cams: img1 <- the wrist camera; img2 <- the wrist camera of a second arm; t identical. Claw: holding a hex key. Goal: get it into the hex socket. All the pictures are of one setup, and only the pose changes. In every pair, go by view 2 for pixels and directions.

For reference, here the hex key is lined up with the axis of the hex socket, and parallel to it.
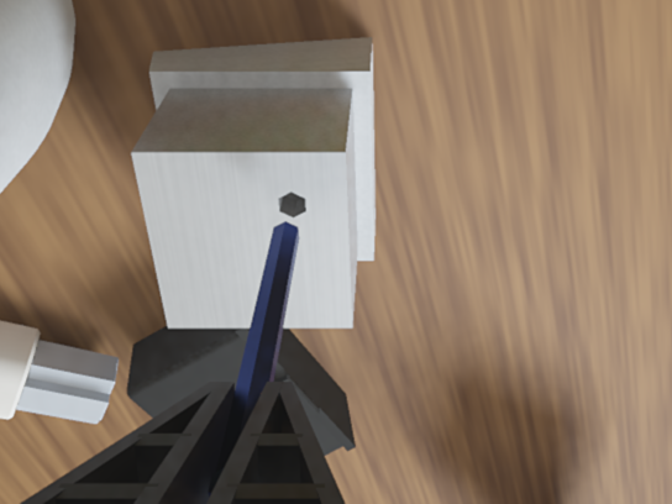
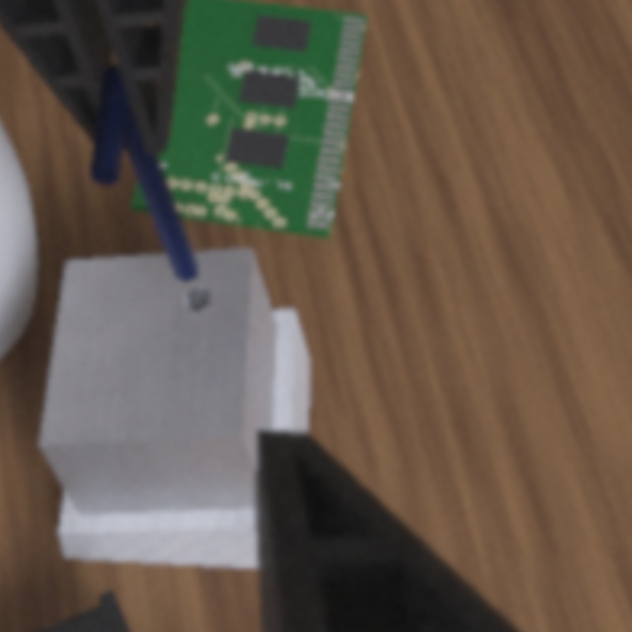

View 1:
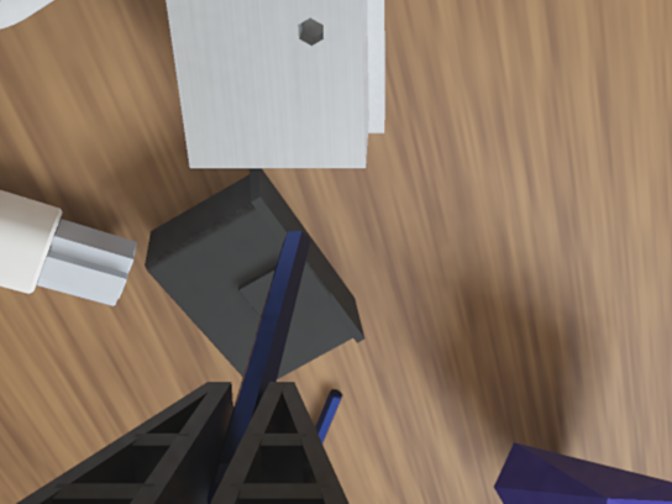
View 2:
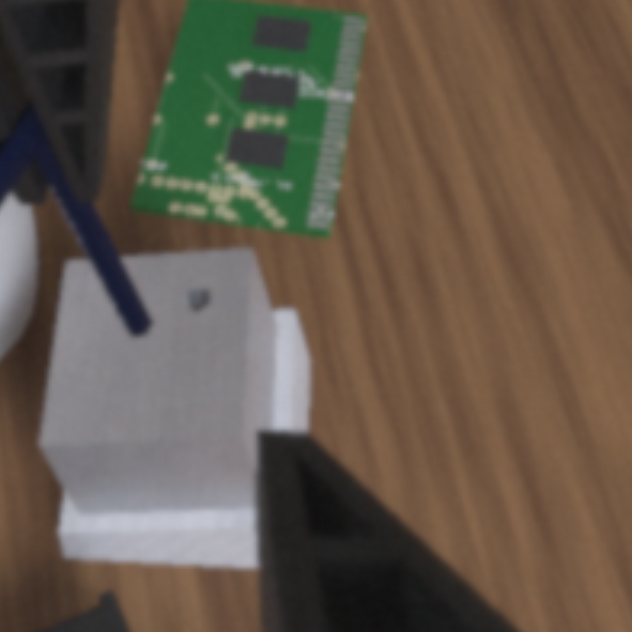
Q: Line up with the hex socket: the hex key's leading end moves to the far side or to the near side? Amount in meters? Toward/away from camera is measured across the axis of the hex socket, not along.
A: Far side, 0.018 m

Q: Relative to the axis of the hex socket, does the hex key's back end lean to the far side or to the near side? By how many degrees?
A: Near side, 0.1°

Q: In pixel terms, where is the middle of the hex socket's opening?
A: (197,298)
